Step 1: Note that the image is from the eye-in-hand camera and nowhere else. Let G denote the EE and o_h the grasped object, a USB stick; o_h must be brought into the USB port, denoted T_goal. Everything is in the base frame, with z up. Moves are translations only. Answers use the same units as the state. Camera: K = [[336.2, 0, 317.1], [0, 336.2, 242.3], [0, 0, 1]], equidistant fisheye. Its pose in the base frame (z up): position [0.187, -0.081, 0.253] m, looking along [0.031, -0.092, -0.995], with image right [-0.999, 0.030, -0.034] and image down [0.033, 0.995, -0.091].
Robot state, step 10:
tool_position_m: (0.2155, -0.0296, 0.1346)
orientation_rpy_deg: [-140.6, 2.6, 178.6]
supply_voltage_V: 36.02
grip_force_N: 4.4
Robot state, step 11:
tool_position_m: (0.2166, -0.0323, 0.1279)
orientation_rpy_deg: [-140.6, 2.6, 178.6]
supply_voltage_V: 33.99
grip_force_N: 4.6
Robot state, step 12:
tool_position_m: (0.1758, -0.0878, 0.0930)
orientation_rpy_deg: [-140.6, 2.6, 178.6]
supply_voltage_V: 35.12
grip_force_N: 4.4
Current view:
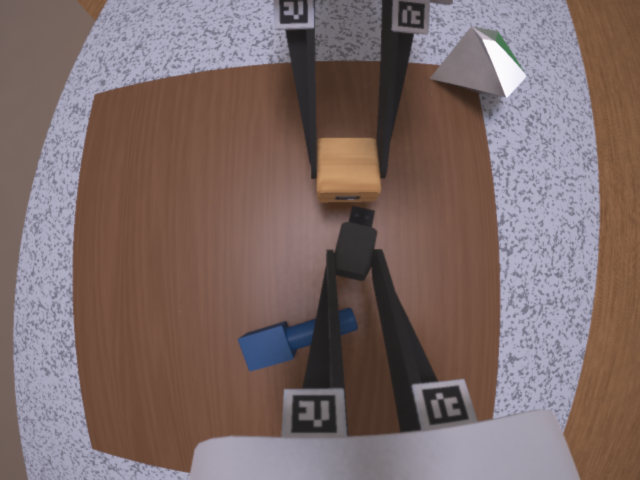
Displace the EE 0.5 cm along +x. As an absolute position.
(0.1808, -0.0878, 0.0930)
